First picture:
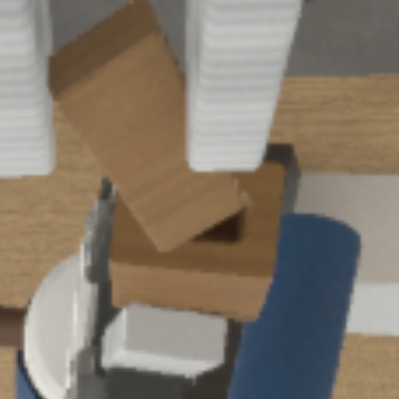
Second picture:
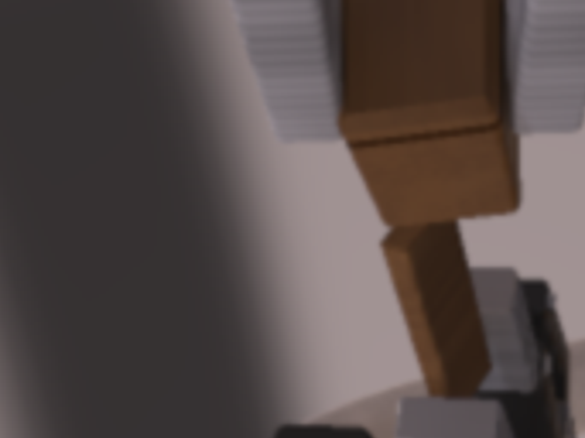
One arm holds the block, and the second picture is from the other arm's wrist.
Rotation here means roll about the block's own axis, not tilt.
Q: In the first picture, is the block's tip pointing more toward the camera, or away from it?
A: Away
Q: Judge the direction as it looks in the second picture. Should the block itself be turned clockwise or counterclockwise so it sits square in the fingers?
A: Counterclockwise
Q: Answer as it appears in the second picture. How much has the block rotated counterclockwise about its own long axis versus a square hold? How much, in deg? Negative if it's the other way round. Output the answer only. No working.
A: -21
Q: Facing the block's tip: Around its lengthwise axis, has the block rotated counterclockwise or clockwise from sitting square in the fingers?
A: Clockwise
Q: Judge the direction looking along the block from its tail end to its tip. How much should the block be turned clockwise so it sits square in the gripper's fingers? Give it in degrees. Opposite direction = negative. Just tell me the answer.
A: 21
